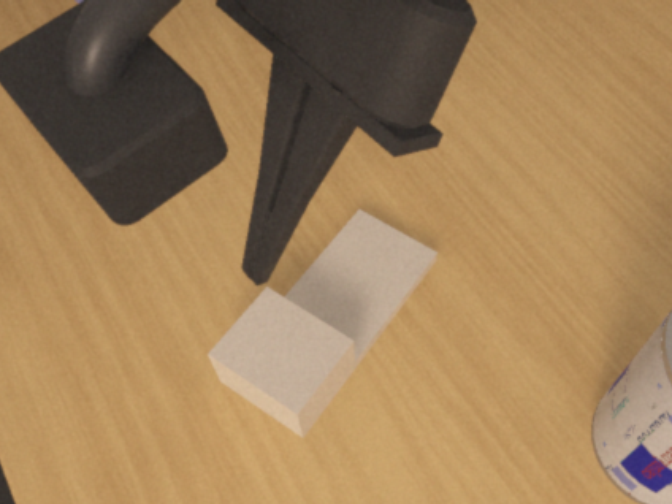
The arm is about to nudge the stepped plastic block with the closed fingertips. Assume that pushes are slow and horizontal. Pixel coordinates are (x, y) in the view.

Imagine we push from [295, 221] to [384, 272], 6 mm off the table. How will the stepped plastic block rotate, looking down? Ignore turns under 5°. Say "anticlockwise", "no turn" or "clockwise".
clockwise
